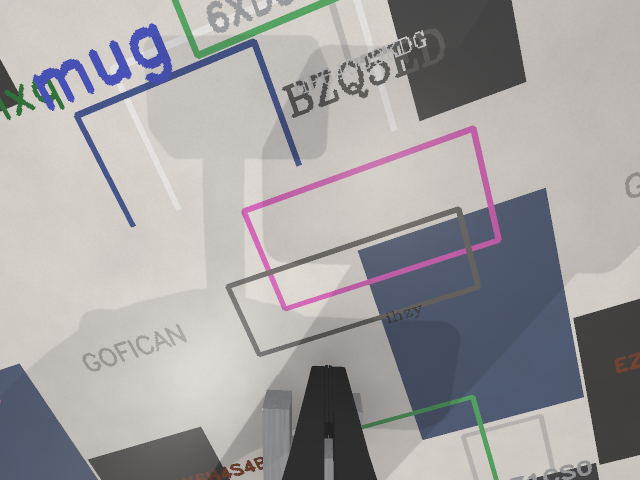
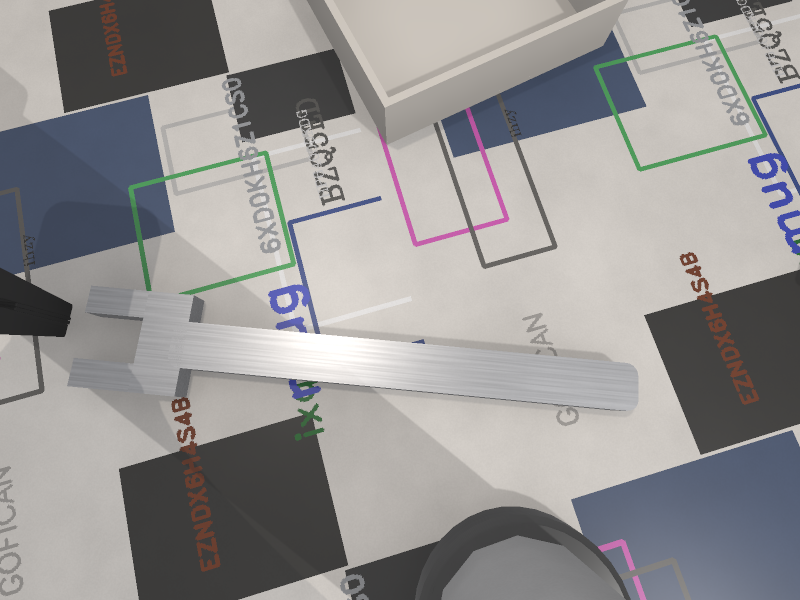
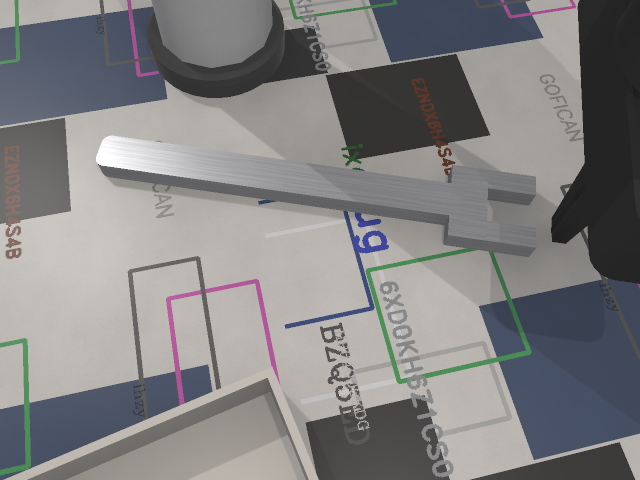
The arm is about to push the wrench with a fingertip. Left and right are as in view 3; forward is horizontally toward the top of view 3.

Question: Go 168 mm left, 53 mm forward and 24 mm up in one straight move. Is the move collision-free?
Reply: No.
